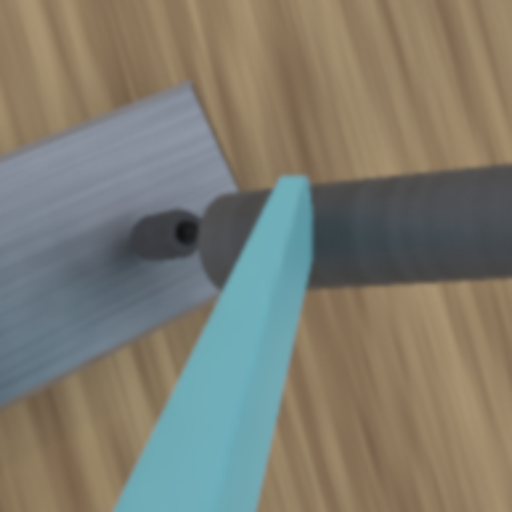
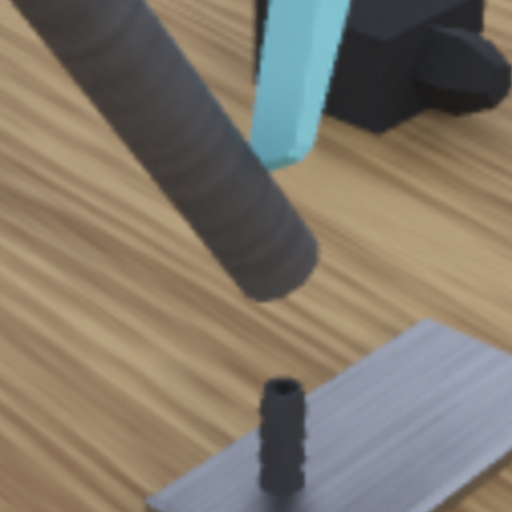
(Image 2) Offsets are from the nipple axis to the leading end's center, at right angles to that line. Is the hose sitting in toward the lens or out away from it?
out
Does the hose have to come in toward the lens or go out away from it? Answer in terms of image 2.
in
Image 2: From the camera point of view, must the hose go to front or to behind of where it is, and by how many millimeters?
To front, 1.6 mm
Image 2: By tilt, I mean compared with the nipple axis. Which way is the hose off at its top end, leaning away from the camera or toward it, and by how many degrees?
Toward the camera, 17°
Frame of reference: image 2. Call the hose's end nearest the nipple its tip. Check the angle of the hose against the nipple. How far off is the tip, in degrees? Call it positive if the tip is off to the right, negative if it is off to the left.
+28°
